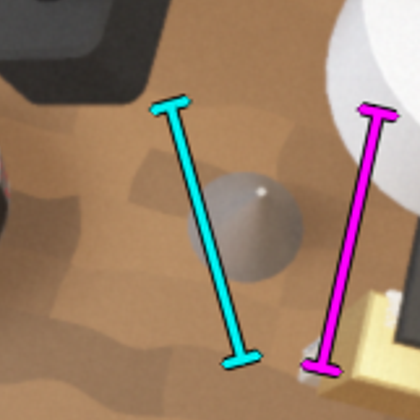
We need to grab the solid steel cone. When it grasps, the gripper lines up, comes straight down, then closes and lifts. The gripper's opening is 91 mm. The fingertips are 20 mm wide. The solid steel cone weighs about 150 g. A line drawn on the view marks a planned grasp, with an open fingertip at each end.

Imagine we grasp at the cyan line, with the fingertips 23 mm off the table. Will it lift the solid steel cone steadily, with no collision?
No.
